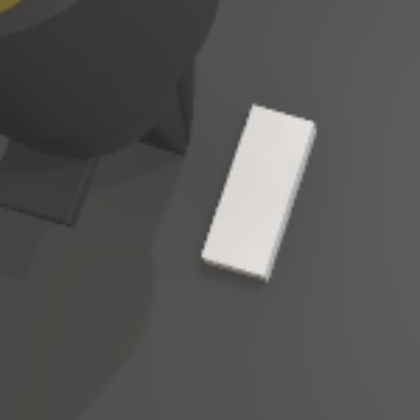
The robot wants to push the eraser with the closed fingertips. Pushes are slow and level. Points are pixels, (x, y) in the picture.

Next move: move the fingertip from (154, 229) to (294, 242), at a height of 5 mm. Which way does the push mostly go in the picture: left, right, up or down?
right

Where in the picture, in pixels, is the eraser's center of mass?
(260, 192)

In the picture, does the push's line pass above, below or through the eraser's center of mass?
Below it

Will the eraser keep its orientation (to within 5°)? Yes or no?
No
